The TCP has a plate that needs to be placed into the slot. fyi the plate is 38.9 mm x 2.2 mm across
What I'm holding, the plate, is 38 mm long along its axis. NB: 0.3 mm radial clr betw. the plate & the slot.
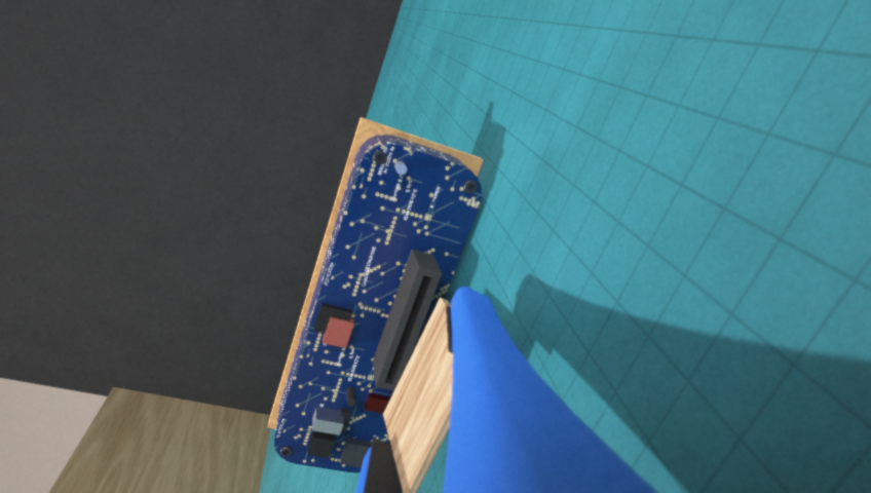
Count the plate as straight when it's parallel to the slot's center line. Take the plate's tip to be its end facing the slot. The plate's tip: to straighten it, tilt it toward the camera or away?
Toward, by 6°.

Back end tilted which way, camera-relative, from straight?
Toward the camera.

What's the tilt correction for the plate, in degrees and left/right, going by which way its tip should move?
4° right

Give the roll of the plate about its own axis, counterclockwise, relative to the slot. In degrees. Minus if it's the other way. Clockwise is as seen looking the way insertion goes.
-8

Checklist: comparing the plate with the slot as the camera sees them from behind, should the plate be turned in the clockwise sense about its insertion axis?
No
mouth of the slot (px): (407, 331)
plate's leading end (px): (414, 357)
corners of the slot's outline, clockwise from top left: (423, 275), (432, 277), (392, 384), (384, 382)
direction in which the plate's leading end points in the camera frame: [-0.22, -0.23, 0.95]
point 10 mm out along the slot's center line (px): (411, 347)
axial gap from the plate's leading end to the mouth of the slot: 16 mm
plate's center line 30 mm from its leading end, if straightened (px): (431, 422)
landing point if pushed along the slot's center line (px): (407, 331)
